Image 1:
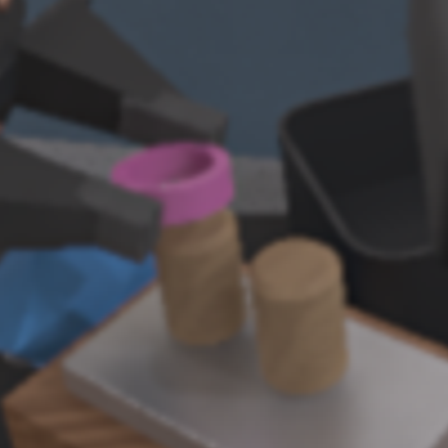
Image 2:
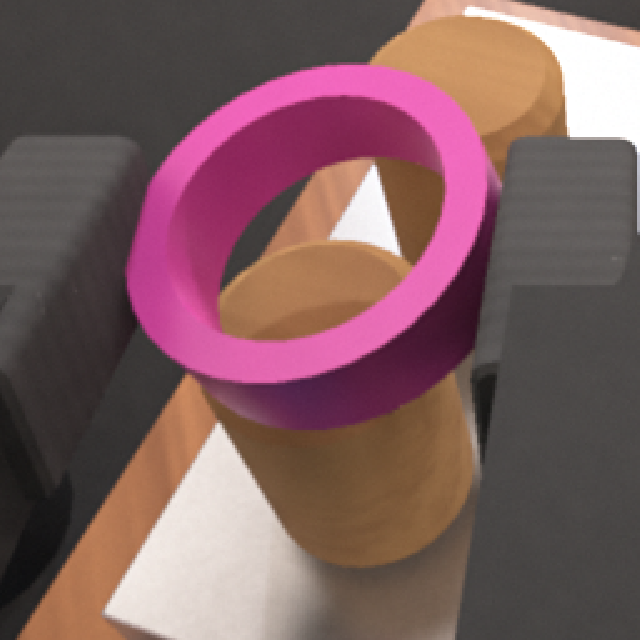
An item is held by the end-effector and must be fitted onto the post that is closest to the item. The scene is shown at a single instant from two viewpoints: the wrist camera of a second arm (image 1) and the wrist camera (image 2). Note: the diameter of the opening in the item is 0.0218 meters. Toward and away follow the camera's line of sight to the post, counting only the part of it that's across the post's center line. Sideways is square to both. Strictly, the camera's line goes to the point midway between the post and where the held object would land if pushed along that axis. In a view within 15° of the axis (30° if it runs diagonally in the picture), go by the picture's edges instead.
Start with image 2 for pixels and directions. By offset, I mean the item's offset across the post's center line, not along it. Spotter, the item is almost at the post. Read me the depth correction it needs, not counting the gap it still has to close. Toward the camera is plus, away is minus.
-3 mm

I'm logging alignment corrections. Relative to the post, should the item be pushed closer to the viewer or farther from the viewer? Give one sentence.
It should be pushed farther from the viewer.

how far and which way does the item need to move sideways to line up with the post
4 mm left

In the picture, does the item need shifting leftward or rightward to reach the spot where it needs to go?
It needs shifting leftward.

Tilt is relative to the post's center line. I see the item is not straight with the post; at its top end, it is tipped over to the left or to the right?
It is tipped to the left.
